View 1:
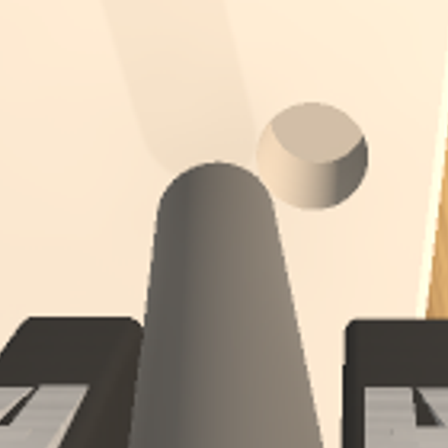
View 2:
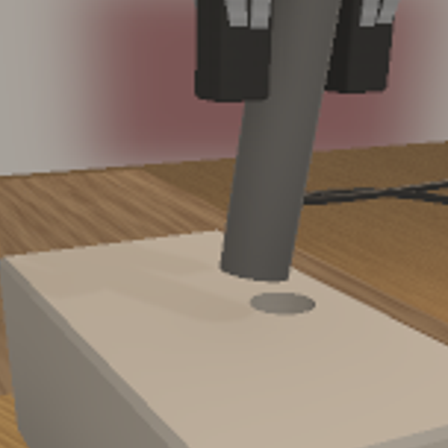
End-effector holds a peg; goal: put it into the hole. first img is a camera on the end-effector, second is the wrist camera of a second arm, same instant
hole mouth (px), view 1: [312, 156]
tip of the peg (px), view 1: [216, 218]
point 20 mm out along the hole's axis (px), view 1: [303, 219]
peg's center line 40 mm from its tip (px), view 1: [225, 423]
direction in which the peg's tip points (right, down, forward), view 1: [-0.15, -0.18, 0.97]
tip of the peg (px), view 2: [254, 272]
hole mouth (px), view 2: [282, 302]
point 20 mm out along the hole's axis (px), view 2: [287, 202]
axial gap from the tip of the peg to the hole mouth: 9.1 mm
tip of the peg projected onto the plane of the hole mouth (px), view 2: [252, 318]
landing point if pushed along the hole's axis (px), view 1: [226, 190]
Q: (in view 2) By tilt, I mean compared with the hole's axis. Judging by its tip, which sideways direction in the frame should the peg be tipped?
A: Right
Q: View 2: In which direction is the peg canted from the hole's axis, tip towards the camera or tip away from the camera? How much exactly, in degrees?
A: towards, 6°
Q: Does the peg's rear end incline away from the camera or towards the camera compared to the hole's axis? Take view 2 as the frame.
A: away
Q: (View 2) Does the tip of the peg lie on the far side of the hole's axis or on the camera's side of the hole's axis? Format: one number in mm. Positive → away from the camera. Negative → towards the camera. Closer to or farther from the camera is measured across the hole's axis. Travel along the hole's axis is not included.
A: -9.6
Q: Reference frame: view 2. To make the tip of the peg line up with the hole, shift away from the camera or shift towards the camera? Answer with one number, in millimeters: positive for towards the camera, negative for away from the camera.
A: -9.6
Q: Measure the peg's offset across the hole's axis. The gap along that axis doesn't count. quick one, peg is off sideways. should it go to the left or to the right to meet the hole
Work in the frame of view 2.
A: to the right
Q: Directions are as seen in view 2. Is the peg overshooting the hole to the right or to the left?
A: left
